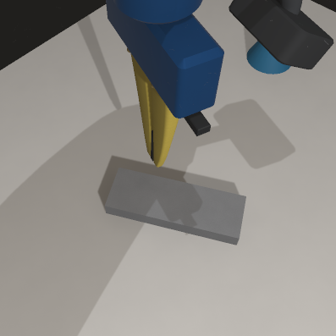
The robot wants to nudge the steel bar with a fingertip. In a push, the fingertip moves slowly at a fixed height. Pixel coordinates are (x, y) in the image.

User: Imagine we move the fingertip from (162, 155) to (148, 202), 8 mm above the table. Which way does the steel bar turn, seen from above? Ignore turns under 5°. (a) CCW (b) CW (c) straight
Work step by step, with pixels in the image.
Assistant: In the image, it goes mostly down.
The center of mass is at (175, 204).
The push's line passes left of the center of mass.
Pushing down, left of the center of mass, turns it counterclockwise.
Answer: a
